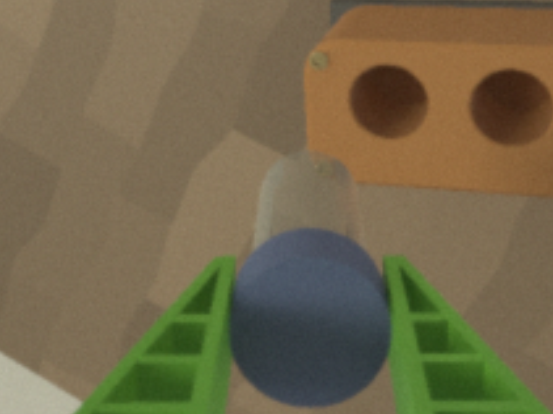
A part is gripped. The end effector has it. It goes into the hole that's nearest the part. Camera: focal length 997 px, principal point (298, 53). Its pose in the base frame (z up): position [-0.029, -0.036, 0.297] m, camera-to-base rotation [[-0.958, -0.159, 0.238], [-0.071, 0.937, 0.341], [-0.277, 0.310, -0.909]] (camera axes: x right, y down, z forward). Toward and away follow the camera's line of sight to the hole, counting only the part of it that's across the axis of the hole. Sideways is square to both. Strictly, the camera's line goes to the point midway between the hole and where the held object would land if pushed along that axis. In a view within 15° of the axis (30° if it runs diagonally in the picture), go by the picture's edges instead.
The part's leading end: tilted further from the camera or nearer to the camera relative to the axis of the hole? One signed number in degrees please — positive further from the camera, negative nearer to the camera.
13.7

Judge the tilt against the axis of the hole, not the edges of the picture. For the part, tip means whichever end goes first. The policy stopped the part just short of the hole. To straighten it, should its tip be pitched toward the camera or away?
Its tip should be pitched toward the camera.
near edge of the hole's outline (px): (407, 71)
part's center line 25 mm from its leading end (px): (309, 240)
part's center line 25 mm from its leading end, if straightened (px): (274, 252)
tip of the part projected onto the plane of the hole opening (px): (373, 90)

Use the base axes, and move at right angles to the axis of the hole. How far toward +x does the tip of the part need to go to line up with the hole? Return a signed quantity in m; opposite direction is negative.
-0.0047
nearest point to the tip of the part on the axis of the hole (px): (328, 212)

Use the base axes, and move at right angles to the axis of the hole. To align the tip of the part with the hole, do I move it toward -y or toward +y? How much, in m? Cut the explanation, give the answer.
0.0029 m +y
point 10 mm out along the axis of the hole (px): (381, 116)

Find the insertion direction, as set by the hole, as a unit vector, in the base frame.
[0.00, 0.00, -1.00]

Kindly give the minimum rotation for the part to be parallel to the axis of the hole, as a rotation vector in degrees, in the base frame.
[-9, 15, 0]

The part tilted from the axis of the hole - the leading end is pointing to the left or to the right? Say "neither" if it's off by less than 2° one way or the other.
left

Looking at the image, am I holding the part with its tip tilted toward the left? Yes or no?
Yes
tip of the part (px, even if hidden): (308, 196)

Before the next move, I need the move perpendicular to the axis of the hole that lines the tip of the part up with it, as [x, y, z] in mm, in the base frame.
[-4.7, 2.9, 0.0]
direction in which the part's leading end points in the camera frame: [0.01, -0.20, 0.98]
